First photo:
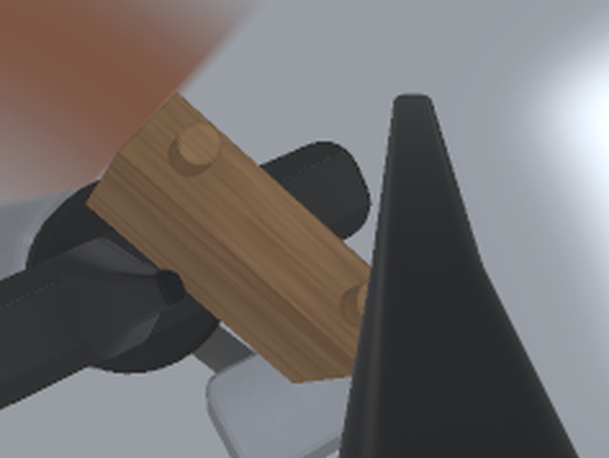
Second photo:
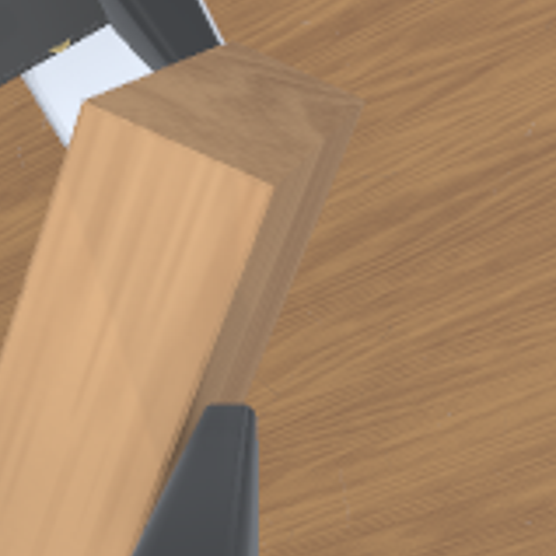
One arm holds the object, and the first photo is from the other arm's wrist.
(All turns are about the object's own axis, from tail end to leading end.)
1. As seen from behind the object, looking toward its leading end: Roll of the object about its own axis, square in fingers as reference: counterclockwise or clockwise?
clockwise
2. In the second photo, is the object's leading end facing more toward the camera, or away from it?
away
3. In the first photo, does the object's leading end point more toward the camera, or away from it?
toward
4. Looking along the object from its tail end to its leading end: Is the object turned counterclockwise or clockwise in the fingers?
clockwise
